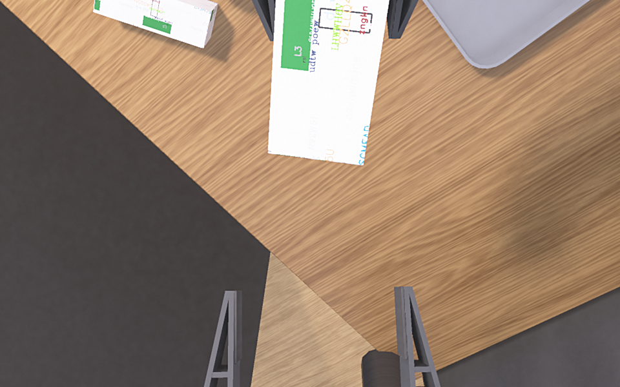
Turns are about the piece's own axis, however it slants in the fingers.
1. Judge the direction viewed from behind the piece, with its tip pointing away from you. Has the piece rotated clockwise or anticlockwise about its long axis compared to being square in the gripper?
clockwise
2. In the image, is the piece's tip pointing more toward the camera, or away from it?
away
